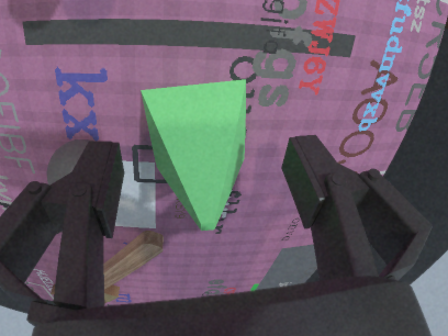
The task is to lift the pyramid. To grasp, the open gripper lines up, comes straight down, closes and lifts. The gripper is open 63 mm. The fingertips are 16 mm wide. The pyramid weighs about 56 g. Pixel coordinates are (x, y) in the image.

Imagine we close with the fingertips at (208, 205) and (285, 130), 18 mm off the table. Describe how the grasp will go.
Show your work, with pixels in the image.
Way in: clear.
The fingers overlap it by 10 mm from their tips.
They meet a corner or a slope.
That's too steep for friction to hold.
Answer: It slips out as the fingers close.
